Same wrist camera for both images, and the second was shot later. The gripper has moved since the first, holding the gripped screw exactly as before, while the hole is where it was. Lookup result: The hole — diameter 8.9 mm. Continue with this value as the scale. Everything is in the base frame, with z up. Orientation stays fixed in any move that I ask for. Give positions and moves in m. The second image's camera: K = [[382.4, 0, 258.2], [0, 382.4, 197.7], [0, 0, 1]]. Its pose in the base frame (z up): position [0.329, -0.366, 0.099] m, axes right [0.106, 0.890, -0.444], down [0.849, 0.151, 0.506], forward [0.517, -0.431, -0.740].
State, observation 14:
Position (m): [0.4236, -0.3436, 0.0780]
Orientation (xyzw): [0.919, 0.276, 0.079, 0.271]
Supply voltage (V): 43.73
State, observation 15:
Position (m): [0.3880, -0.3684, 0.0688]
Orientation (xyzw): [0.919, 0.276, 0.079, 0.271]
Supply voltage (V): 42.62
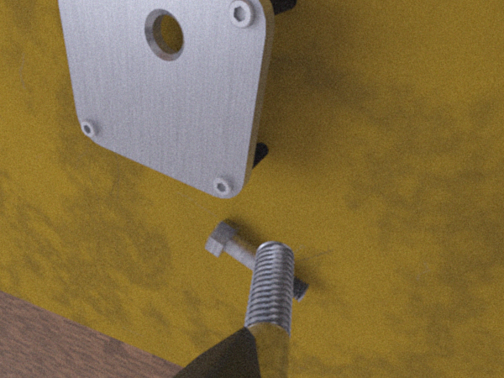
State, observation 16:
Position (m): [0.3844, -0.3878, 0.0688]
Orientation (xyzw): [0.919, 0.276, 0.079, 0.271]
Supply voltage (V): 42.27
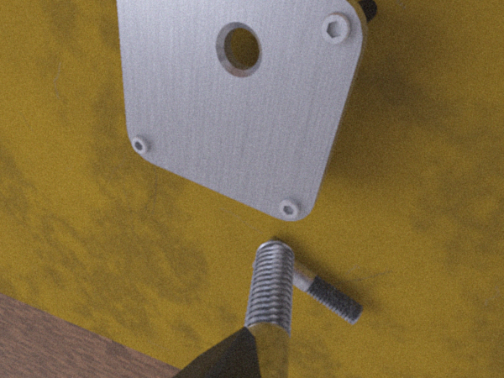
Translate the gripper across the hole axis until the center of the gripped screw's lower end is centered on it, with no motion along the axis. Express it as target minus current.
[-0.0355, -0.0153, 0.0000]
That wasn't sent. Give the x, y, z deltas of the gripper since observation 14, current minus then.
[-0.0392, -0.0442, -0.0092]
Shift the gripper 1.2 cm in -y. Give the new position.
[0.3844, -0.3998, 0.0688]
